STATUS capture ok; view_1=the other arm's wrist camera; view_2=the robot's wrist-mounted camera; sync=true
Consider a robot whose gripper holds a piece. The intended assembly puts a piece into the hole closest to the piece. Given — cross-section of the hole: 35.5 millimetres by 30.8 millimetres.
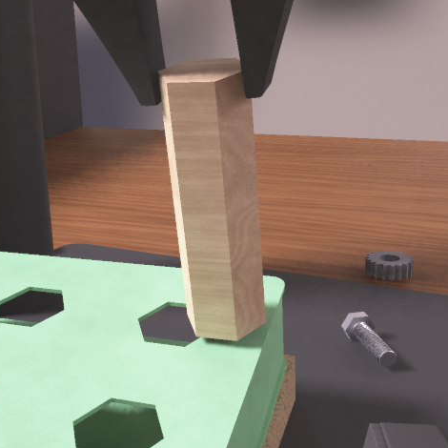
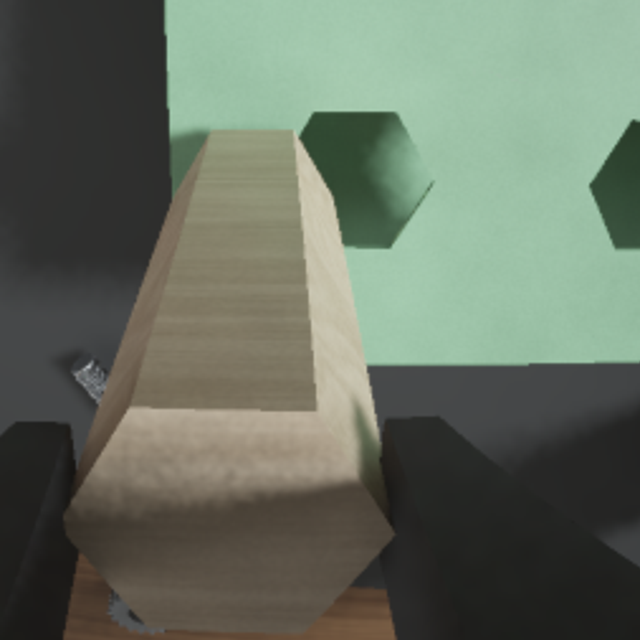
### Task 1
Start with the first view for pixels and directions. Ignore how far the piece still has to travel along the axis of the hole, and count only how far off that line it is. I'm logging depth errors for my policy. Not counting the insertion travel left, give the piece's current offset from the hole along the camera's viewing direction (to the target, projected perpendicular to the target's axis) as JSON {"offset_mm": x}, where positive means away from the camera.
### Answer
{"offset_mm": -4.8}
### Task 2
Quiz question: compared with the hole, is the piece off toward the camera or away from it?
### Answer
Toward it
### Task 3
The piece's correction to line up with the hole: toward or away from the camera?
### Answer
Away
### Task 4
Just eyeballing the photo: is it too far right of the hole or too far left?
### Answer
It's too far right.
